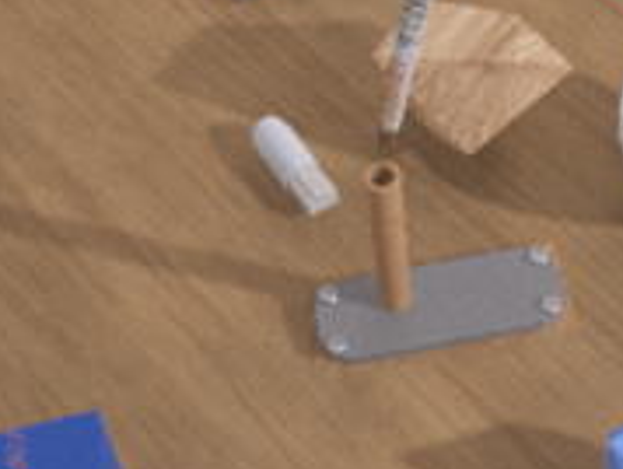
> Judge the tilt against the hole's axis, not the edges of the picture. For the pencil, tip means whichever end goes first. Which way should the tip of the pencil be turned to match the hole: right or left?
Right

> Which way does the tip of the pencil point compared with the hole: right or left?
Left

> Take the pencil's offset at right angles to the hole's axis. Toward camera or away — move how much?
2.2 mm toward the camera.
